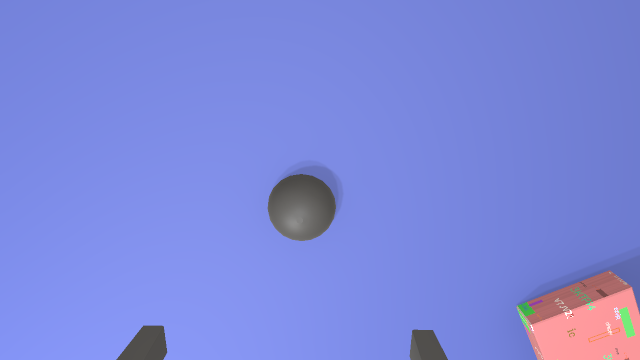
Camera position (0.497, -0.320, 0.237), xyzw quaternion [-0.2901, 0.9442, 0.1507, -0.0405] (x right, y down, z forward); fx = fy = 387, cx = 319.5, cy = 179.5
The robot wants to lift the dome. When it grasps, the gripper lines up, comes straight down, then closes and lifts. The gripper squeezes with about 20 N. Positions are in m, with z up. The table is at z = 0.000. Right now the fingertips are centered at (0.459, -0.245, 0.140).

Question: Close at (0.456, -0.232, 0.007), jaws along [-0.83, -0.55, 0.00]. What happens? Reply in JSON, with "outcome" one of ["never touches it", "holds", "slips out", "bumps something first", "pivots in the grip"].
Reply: {"outcome": "holds"}

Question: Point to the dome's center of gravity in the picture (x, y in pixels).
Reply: (301, 211)
